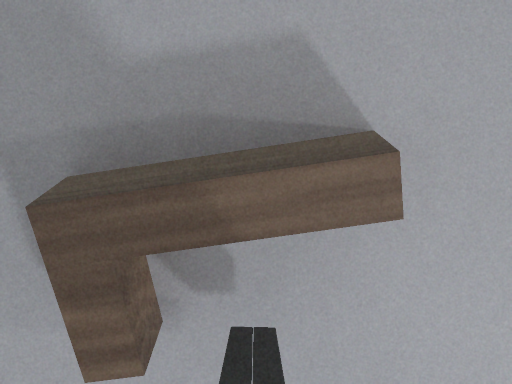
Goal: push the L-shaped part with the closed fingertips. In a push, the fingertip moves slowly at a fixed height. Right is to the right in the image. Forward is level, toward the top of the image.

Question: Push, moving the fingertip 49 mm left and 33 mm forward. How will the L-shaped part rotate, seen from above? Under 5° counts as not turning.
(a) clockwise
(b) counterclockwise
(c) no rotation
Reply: a

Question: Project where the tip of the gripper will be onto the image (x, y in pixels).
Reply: (74, 241)

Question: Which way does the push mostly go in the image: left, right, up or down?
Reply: left

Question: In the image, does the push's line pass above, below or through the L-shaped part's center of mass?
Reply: Below it
